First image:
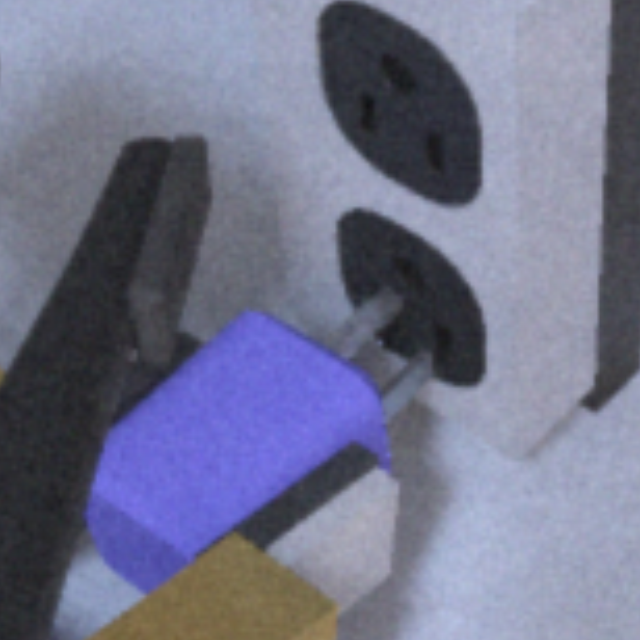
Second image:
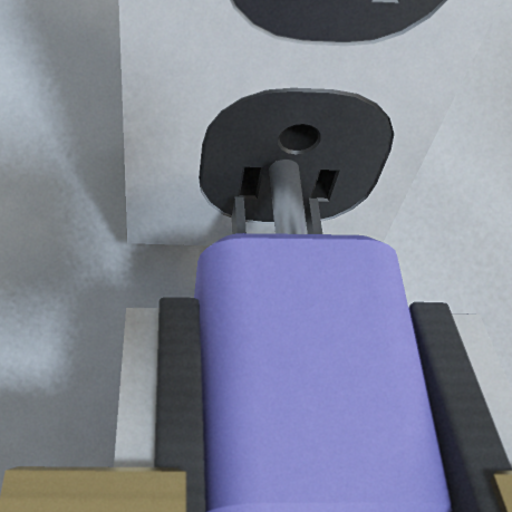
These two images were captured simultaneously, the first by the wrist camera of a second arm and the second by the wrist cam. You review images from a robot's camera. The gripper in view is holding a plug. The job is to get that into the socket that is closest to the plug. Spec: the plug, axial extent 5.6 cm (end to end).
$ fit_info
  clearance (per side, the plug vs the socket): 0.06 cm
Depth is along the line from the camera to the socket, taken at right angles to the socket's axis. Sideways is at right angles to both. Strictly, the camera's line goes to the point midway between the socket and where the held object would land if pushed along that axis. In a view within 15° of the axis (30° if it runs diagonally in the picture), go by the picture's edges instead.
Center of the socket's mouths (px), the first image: (410, 301)
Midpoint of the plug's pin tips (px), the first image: (396, 320)
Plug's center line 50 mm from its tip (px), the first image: (172, 536)
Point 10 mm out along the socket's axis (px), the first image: (367, 339)
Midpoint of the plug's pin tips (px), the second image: (278, 188)
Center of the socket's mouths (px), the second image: (292, 164)
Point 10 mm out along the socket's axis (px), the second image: (298, 212)
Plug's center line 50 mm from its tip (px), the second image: (311, 500)
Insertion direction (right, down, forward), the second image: [-0.01, -0.81, 0.59]
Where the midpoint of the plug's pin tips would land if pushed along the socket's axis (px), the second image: (277, 182)
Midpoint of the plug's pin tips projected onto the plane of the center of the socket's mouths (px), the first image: (402, 315)

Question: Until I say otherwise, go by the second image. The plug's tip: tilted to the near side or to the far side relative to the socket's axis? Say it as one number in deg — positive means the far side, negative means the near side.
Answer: -2

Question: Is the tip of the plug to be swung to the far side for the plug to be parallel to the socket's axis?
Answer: Yes

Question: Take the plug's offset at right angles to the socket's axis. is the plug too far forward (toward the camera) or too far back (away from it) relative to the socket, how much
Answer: too far back, 4.0 mm

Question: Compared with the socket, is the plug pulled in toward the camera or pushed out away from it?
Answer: Pushed out

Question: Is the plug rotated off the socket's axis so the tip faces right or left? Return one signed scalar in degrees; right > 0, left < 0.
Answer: 0

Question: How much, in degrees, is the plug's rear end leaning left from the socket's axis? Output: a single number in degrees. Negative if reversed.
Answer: 0
